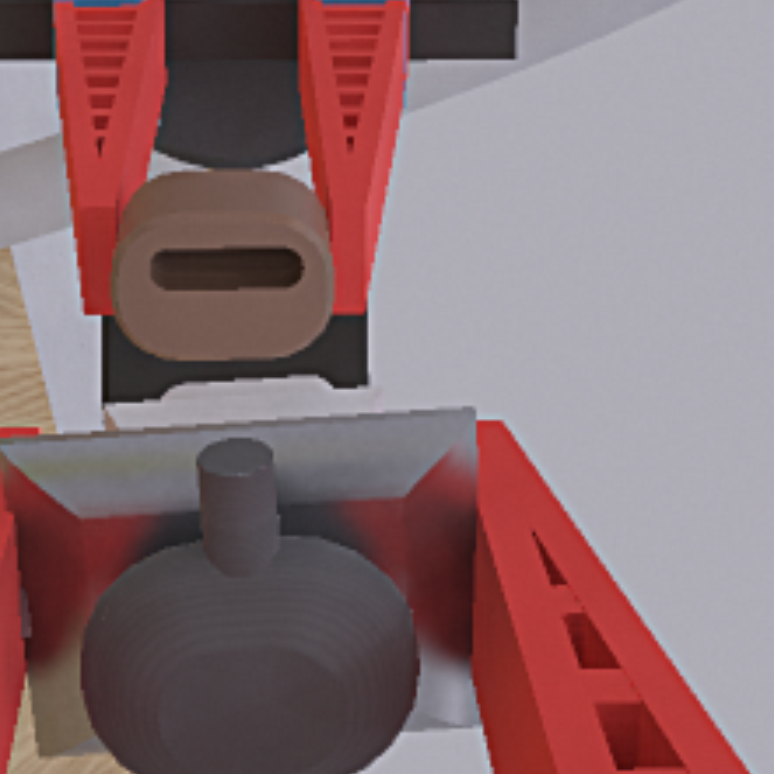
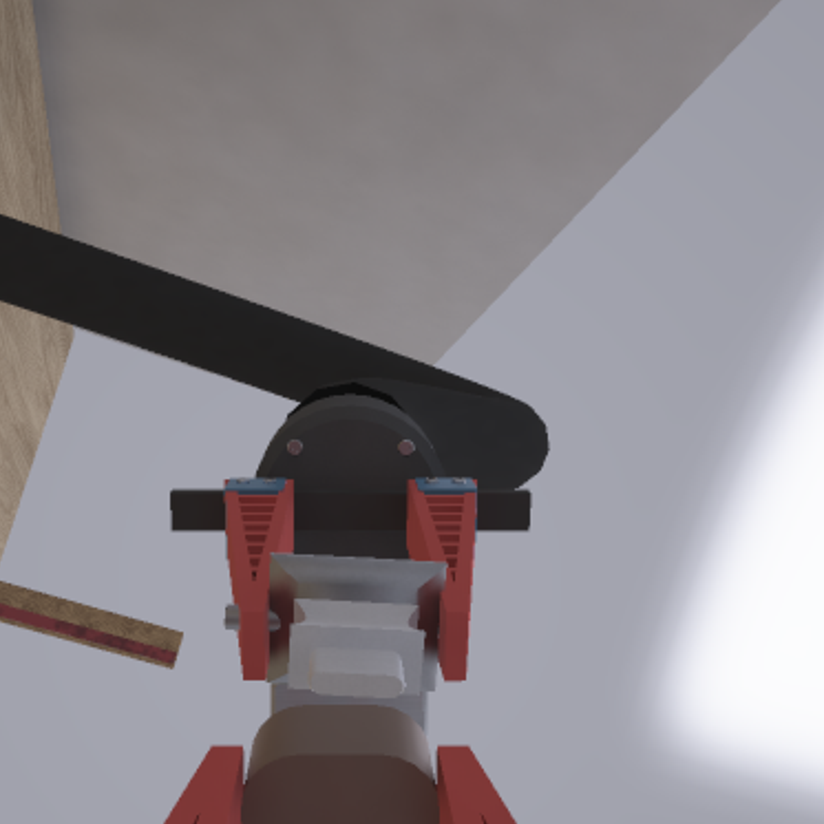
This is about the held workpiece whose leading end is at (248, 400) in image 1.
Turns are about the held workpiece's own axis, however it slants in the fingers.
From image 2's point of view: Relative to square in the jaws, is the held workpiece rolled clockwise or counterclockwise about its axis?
Clockwise
